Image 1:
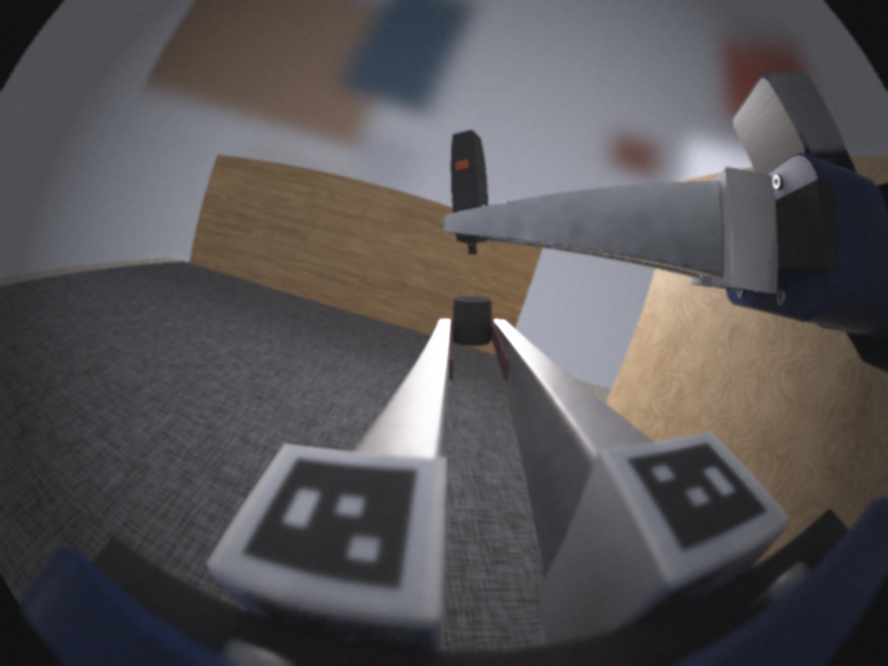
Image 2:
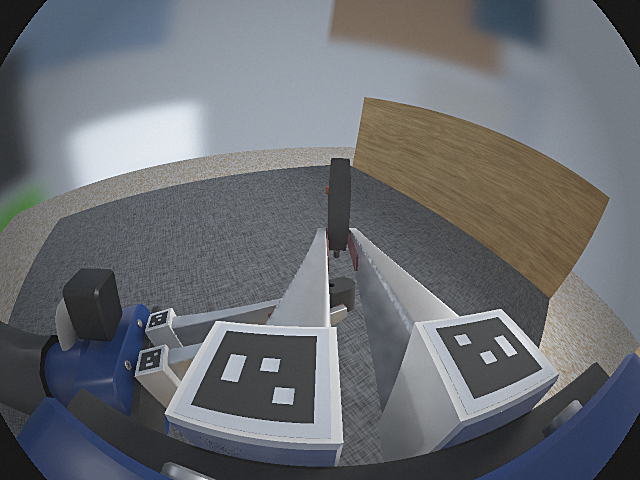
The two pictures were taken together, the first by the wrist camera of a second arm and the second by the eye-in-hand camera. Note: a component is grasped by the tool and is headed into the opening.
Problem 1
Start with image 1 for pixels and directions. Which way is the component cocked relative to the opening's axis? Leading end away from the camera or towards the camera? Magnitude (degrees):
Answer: towards, 4°
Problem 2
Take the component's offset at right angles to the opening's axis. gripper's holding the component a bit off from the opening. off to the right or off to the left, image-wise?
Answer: to the right
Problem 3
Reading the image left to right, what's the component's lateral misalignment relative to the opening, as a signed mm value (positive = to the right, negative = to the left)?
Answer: +0.8 mm
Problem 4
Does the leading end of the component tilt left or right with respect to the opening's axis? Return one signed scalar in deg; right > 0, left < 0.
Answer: 2
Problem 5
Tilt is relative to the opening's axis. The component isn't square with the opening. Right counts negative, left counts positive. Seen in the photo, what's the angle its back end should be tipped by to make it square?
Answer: -2°
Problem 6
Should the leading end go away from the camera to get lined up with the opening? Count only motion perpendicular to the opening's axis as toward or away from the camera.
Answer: no
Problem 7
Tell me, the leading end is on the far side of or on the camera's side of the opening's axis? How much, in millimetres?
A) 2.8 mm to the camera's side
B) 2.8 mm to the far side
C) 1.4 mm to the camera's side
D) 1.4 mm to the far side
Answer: B
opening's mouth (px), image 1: [469, 299]
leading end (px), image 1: [472, 254]
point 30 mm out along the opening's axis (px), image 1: [470, 220]
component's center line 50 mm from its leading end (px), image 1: [466, 137]
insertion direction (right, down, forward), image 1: [0.00, 0.98, 0.21]
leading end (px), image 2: [336, 256]
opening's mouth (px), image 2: [331, 285]
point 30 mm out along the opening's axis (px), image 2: [330, 234]
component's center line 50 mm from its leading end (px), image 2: [339, 160]
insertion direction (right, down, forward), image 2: [0.03, 0.94, 0.33]
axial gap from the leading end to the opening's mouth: 17.1 mm
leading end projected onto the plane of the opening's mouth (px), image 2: [336, 284]
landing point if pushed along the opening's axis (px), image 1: [472, 298]
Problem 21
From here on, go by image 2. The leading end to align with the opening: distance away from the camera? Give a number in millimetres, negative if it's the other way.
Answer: -0.5
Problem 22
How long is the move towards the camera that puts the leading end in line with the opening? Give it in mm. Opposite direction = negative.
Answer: 0.5
